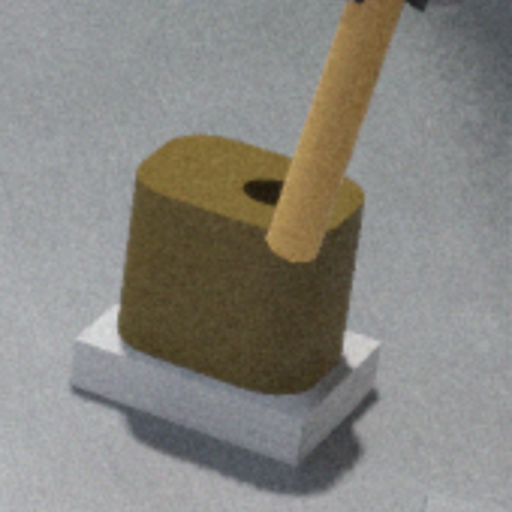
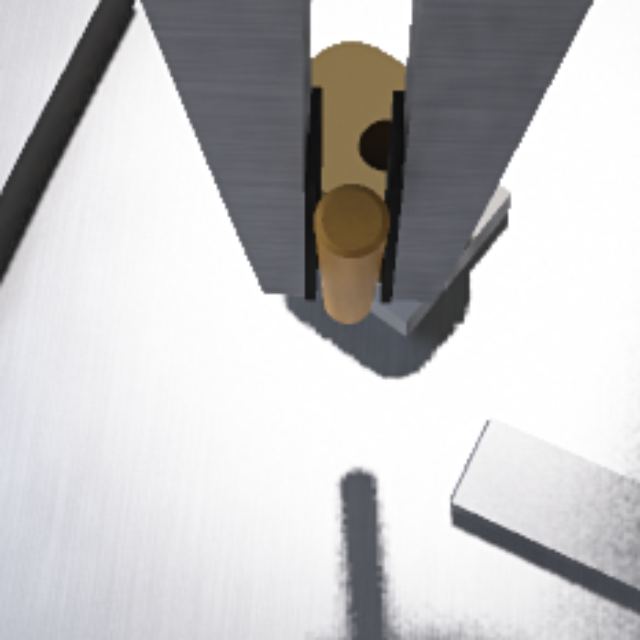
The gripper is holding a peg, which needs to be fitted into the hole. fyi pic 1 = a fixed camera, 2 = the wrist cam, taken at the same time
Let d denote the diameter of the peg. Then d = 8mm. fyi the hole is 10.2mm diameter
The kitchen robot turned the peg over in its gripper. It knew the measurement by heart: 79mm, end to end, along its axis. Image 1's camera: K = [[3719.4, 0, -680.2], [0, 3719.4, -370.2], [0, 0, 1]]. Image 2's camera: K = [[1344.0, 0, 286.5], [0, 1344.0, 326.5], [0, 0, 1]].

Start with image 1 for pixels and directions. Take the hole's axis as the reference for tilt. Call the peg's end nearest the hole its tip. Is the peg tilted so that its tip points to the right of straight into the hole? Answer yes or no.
no
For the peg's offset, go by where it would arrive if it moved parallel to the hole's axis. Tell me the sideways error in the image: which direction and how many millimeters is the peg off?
Right, 3.8 mm
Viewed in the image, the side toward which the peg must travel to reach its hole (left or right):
Left
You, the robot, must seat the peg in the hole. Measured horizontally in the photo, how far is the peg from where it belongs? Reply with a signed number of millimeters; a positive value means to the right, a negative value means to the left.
+3.8 mm
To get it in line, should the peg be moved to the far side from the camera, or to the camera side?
To the far side from the camera, 31.2 mm.
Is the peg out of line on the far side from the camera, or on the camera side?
On the camera side, 31.2 mm.
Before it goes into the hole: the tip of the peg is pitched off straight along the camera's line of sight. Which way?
Away from the lens
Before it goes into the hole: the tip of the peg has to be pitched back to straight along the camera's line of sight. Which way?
Toward the lens
